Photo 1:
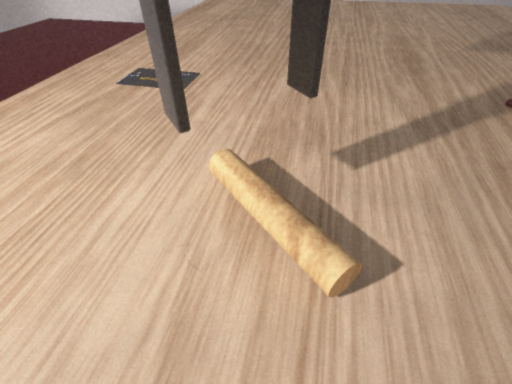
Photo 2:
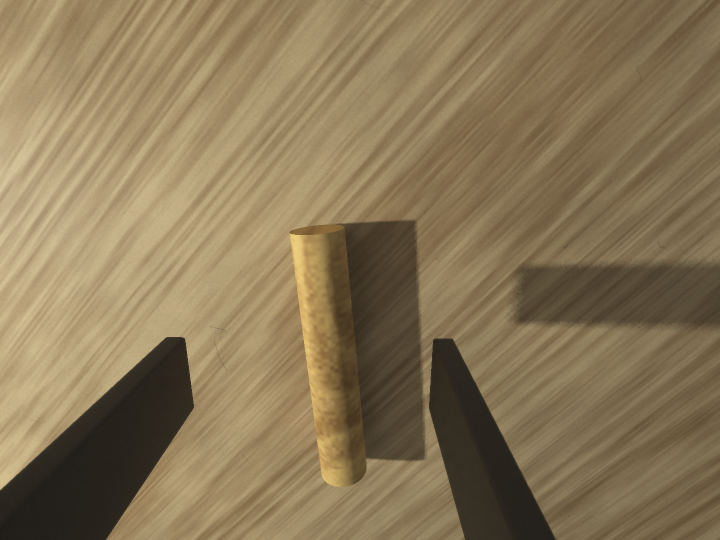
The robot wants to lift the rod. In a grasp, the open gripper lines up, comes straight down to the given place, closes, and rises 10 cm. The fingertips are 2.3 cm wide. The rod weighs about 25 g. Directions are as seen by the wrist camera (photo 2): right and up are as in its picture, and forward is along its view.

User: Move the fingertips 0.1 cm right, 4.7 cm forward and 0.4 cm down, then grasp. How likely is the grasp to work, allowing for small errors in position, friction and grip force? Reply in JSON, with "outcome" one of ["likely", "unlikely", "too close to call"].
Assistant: {"outcome": "unlikely"}

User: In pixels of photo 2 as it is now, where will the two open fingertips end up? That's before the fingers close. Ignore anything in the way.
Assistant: (243, 352) and (410, 353)

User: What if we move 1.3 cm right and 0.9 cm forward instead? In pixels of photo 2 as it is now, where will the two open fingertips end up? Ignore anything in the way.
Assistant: (247, 364) and (468, 365)

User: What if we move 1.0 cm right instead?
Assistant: (226, 372) and (464, 373)

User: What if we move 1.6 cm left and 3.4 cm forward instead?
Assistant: (186, 348) and (369, 348)

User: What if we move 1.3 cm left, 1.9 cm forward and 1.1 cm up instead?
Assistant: (179, 324) and (381, 325)

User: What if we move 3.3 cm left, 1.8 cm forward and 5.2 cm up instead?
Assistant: (113, 199) and (318, 200)

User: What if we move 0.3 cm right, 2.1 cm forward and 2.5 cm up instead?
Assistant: (229, 281) and (428, 282)
